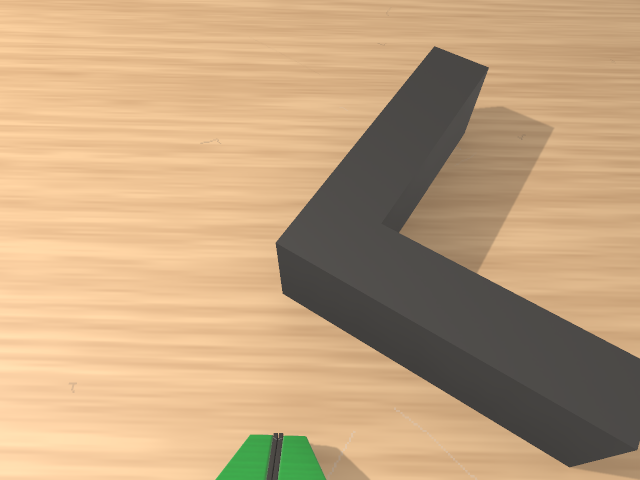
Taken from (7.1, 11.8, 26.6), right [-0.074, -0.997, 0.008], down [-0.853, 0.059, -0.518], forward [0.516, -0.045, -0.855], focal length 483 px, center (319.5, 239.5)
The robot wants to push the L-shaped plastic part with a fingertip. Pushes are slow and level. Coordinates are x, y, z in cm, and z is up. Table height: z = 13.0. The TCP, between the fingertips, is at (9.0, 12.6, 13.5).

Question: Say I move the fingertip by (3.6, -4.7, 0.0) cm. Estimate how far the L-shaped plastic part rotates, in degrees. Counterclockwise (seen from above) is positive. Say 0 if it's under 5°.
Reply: 16
